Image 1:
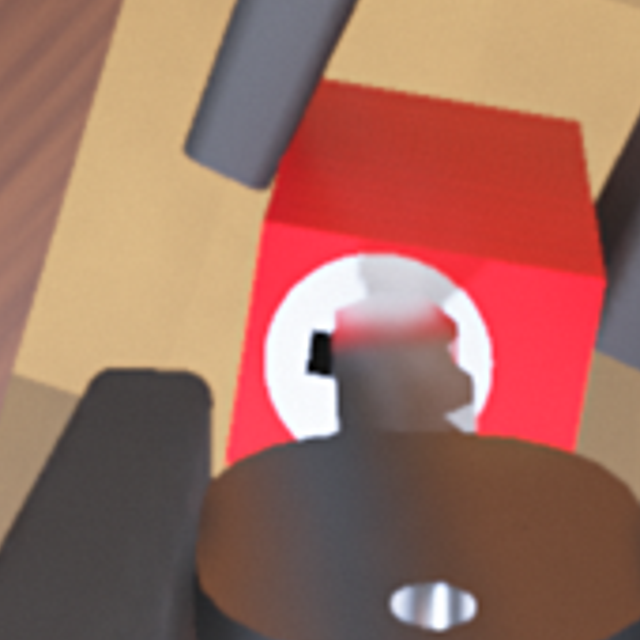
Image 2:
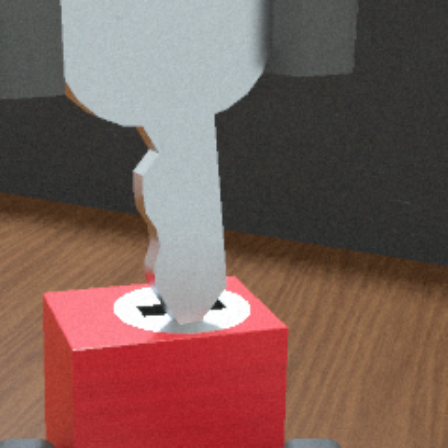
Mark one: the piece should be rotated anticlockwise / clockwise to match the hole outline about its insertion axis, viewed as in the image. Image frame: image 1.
clockwise
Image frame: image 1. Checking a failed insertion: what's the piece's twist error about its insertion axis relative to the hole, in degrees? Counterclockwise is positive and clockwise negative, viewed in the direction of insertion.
7°
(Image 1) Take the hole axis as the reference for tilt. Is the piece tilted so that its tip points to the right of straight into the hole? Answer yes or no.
no
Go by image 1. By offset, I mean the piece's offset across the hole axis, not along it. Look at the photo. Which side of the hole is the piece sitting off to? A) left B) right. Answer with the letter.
B
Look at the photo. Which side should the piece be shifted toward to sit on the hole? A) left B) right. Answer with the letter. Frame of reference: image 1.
A
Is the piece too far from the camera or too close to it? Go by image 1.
Too close to the camera, by 3.9 mm.
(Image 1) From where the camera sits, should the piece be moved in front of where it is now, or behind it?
behind
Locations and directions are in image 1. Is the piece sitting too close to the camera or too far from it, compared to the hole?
Too close
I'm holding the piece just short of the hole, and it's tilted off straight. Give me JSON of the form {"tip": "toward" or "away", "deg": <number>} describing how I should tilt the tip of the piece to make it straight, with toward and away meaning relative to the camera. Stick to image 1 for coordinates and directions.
{"tip": "away", "deg": 2}
